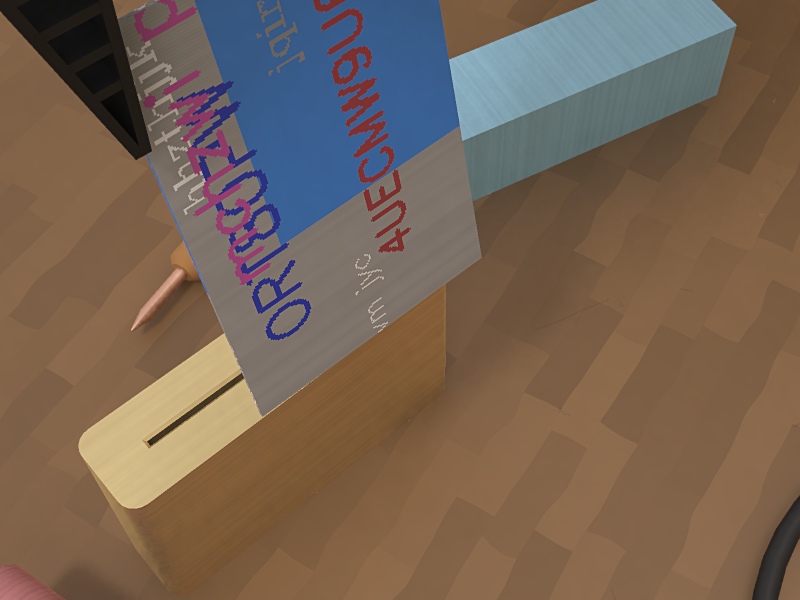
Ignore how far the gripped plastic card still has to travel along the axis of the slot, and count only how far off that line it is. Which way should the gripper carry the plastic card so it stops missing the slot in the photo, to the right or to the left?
It should carry it to the left.

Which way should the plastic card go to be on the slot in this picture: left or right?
left

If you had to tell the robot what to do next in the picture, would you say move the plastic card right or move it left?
I'd say move it left.

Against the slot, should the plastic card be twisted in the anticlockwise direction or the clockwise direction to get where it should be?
anticlockwise

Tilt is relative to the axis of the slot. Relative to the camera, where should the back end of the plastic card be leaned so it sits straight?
Toward the camera

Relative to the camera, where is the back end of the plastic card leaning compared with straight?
Away from the camera

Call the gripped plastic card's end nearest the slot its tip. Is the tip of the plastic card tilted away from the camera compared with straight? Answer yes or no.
no

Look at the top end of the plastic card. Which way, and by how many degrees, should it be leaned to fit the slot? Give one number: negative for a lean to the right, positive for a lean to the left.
-6.4°

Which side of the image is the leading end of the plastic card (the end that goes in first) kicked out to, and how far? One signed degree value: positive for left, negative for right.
-6.4°

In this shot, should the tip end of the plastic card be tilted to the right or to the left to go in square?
It should be tilted to the left.

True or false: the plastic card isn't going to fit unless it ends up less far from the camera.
False

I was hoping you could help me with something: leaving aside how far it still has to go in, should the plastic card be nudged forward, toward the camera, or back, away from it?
back

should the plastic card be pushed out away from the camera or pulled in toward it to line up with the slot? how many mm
pushed out away from the camera, 10.2 mm
